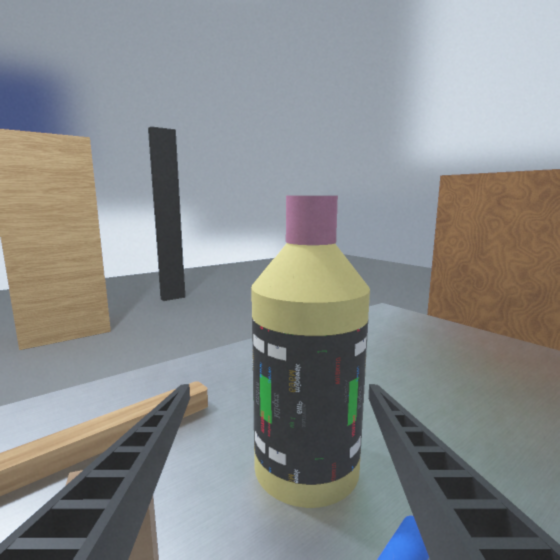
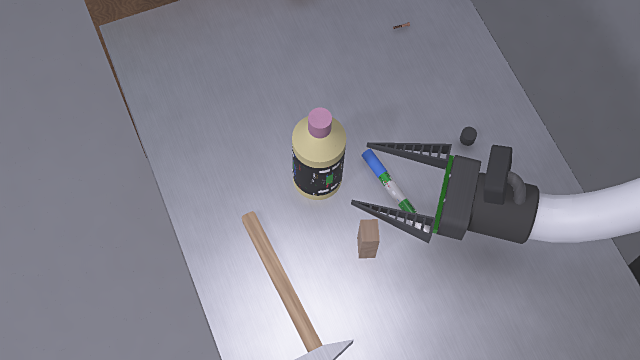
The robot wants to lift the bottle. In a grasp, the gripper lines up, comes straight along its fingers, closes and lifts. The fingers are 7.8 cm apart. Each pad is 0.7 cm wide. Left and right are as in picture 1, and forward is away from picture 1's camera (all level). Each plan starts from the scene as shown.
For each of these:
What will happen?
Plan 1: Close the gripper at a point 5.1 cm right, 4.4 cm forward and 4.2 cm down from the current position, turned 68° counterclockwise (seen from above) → The fingers miss it, and close on air.
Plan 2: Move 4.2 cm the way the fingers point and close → A finger hits the bottle on the way in.
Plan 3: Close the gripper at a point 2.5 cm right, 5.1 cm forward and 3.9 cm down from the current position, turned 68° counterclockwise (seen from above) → It's held firmly, and lifts cleanly.
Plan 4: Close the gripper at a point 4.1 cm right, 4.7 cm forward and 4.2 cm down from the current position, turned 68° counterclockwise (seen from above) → A finger catches its edge, and pushes it aside.
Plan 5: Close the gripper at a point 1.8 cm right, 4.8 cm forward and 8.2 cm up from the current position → It slips out as the fingers close.
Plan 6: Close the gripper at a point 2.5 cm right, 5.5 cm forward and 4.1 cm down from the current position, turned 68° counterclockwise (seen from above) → It's held firmly, and lifts cleanly.
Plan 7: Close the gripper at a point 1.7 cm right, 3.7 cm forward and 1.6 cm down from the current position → It slips out as the fingers close.
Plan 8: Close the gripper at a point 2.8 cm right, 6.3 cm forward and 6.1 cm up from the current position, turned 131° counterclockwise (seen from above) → It slips out as the fingers close.
